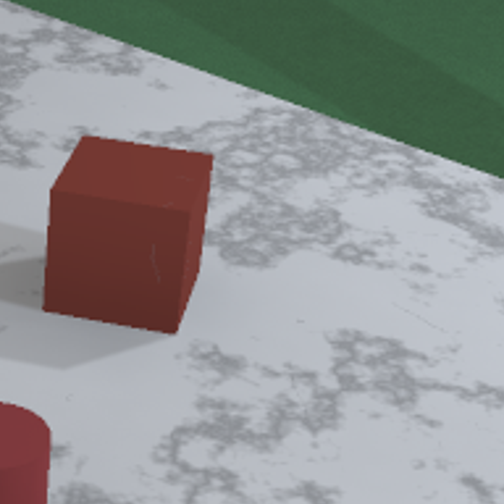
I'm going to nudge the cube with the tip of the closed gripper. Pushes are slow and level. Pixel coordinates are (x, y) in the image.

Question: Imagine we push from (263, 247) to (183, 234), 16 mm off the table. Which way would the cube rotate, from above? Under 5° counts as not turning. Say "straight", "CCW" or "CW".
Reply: CCW
